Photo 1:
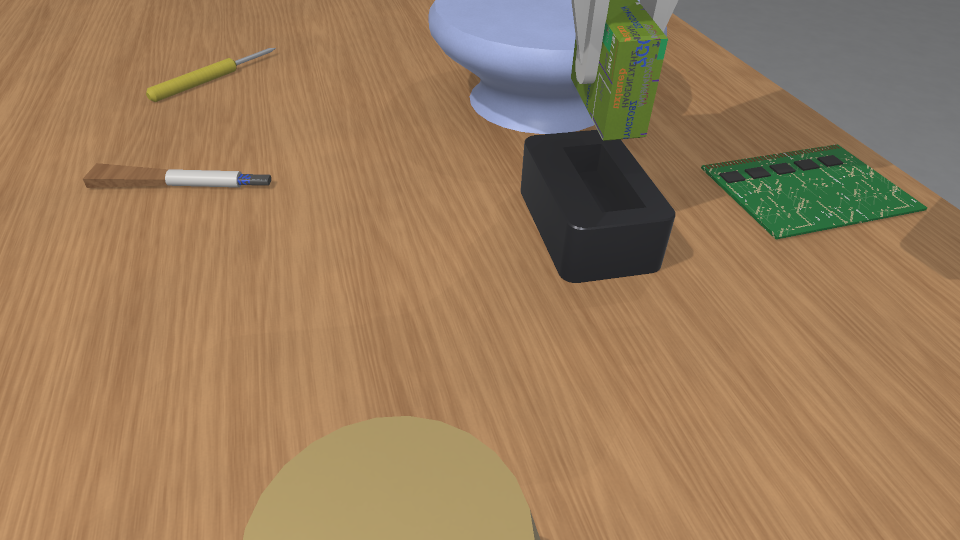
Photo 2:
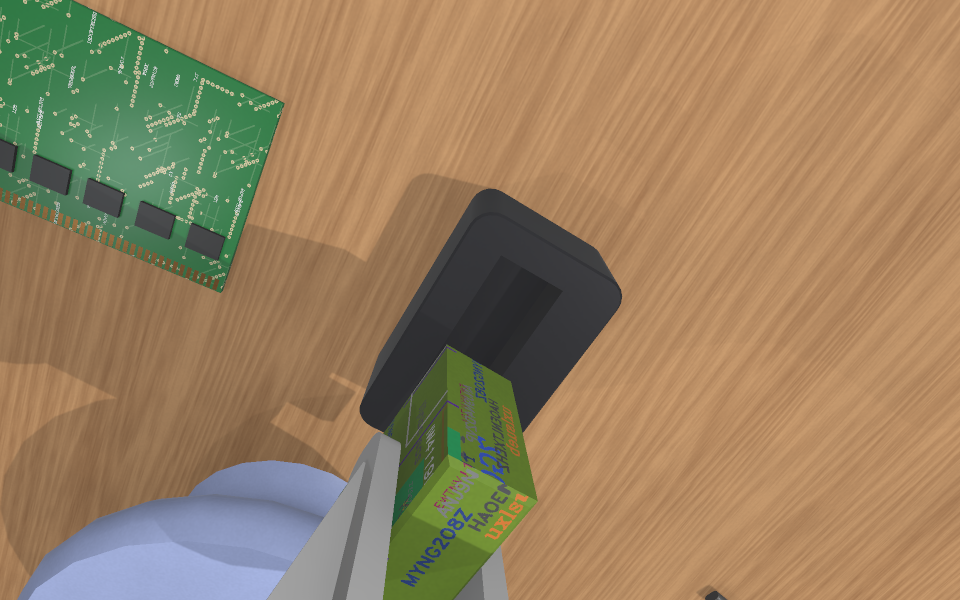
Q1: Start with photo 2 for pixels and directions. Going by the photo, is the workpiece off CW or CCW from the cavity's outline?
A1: It's off 3° CW.

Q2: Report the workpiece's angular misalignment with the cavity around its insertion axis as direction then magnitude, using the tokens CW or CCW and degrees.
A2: CW 3

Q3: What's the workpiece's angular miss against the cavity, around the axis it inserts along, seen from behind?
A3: 3 degrees clockwise

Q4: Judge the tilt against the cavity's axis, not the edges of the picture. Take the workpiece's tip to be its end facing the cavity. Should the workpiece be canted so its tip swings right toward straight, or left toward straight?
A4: Right

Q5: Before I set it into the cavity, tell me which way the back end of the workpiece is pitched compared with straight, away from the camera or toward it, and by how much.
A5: Toward the camera by 3°

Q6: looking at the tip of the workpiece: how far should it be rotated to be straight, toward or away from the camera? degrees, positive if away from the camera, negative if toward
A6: -3°

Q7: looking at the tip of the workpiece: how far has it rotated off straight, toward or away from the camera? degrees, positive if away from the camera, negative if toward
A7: +3°

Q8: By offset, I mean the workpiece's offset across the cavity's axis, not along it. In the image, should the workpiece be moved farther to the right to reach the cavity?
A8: Yes

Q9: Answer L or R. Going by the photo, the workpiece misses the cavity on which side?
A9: L

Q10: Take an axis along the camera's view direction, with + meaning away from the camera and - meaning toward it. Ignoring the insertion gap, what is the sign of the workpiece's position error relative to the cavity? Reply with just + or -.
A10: +

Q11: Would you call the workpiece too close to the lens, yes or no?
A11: No
